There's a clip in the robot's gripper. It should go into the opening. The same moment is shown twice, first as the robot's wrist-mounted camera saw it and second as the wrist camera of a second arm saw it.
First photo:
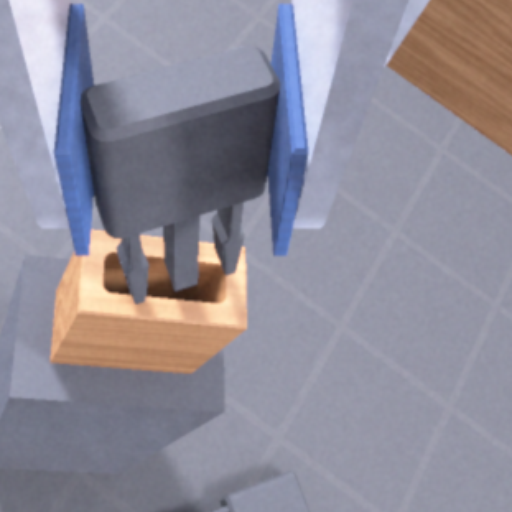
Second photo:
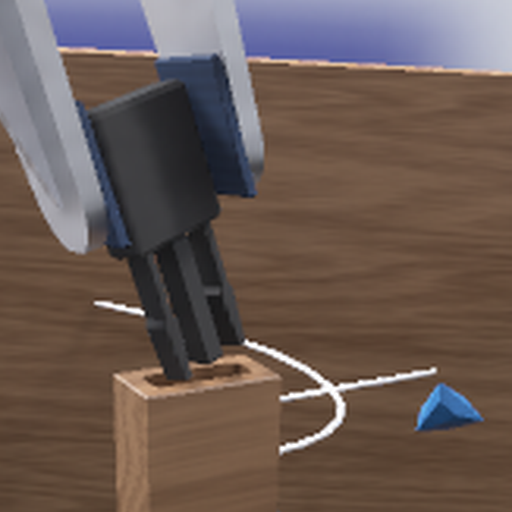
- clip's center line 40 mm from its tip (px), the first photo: [180, 124]
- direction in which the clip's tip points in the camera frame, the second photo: [0.24, 0.84, 0.48]
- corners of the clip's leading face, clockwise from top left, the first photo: [124, 275], [224, 244], [236, 272], [134, 305]
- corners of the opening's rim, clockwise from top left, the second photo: [139, 376], [237, 361], [255, 372], [156, 388]
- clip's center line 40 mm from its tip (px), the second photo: [138, 141]

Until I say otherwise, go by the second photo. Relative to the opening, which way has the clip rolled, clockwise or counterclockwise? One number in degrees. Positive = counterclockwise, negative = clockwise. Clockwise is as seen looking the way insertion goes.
19
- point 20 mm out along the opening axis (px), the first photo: [200, 234]

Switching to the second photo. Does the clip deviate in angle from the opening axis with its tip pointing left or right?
right

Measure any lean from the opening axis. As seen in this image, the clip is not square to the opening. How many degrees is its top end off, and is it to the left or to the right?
17 degrees, to the left
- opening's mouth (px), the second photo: [198, 374]

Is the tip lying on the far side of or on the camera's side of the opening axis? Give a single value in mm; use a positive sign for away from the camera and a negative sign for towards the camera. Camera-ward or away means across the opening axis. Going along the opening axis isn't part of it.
0.9

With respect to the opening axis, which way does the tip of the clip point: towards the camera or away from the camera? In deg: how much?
0 degrees
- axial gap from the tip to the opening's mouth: 2.4 mm
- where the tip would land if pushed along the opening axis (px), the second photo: [206, 373]
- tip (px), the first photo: [180, 274]

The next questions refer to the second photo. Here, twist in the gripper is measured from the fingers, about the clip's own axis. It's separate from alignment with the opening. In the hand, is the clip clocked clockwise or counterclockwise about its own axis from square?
counterclockwise
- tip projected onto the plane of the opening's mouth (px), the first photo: [176, 278]
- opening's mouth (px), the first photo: [165, 278]
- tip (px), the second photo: [206, 360]
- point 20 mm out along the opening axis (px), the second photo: [198, 266]
